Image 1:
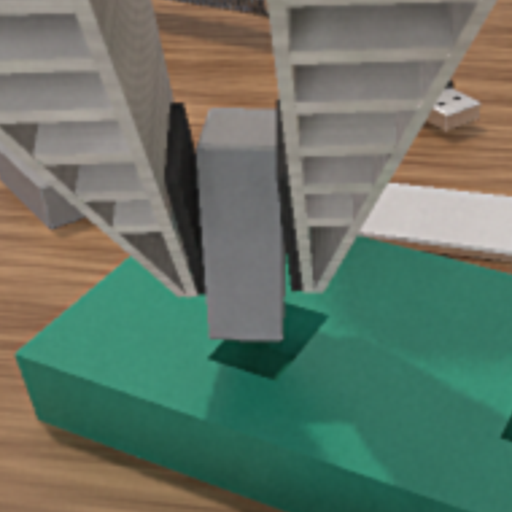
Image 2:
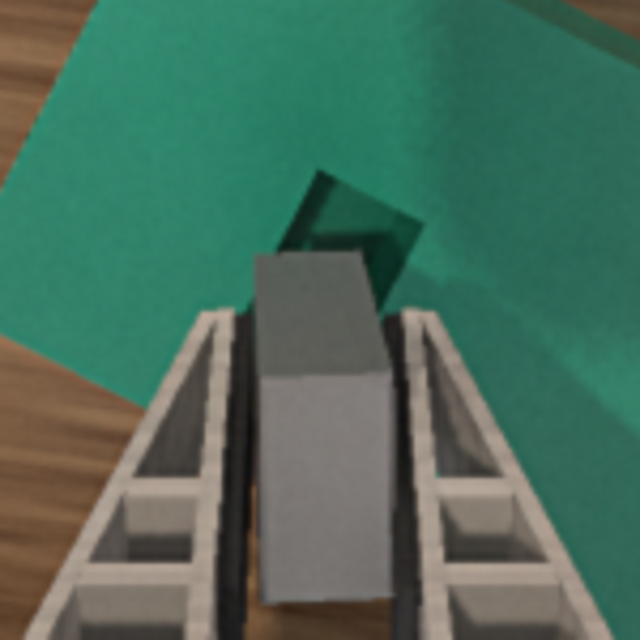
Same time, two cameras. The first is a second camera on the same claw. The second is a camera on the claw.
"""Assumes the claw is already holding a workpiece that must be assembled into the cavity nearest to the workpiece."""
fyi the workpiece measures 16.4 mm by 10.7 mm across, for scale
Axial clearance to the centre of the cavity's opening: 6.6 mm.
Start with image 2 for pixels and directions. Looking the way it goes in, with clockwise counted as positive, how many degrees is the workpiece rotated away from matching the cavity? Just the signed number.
-27
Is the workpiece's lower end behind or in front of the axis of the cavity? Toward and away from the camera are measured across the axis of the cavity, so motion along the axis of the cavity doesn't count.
Behind
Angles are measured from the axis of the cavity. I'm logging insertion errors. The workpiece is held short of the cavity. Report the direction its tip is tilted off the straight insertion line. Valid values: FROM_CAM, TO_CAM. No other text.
FROM_CAM
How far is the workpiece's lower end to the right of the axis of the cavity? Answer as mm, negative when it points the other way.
-2.7
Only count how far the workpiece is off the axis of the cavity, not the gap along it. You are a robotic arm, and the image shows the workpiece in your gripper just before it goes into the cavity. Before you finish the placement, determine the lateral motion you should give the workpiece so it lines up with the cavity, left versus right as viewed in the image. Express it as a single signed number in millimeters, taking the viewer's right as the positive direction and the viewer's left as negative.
+2.7 mm
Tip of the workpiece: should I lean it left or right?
Right.
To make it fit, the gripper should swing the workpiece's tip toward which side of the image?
Right
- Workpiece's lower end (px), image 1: (249, 314)
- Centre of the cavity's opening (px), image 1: (270, 336)
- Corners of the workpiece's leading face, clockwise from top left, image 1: (222, 291), (282, 292), (278, 340), (213, 339)
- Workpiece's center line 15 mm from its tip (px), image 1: (246, 224)
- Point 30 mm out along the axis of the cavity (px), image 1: (254, 167)
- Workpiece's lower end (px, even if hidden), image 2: (307, 337)
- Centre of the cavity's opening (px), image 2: (331, 274)
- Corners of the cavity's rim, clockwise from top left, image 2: (317, 168), (425, 223), (345, 380), (237, 326)
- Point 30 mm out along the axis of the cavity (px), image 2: (341, 458)
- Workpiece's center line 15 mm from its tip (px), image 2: (316, 406)
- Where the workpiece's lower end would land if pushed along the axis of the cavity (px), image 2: (306, 302)
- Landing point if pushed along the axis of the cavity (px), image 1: (253, 347)
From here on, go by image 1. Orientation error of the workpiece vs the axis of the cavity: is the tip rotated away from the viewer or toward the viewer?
Toward
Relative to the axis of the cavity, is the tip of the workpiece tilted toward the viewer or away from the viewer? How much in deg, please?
Toward, 7 deg
